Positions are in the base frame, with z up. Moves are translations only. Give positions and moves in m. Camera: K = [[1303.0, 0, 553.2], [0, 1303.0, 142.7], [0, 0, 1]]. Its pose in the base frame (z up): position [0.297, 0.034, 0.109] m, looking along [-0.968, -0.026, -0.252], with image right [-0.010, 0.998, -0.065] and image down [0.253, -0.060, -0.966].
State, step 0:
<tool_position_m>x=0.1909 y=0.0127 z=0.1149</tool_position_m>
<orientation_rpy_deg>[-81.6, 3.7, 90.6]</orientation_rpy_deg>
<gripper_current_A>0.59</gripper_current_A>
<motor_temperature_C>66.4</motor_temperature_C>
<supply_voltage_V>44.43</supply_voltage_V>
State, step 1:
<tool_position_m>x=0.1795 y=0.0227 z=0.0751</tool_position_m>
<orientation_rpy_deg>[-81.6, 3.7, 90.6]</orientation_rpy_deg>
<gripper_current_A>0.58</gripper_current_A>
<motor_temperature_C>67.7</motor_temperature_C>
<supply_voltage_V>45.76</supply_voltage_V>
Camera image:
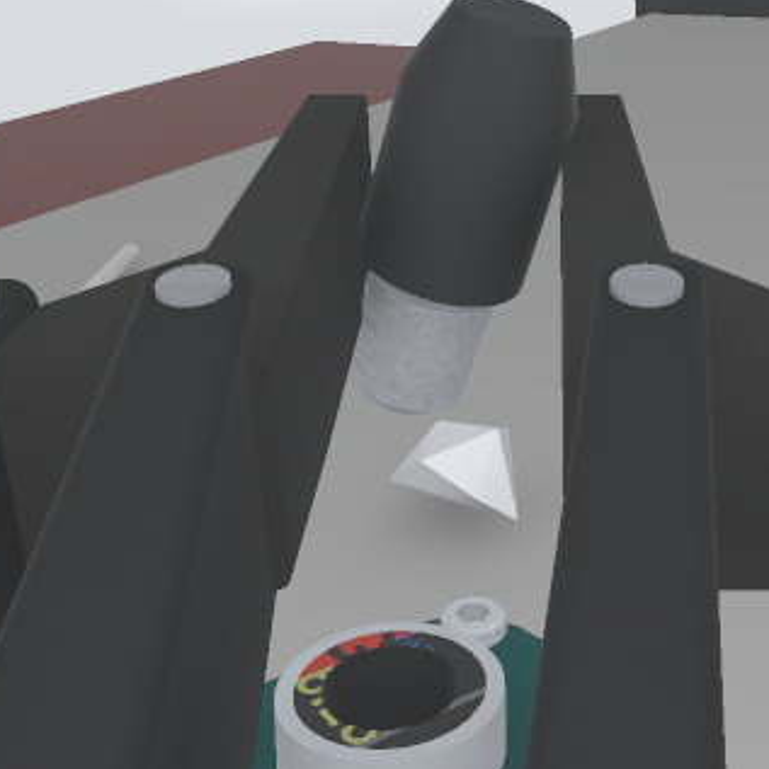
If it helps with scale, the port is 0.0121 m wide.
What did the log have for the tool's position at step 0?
x=0.1909 y=0.0127 z=0.1149

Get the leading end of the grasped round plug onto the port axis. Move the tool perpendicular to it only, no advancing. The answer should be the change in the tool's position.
x=0.0124 y=0.0001 z=0.0006

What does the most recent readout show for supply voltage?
45.76 V
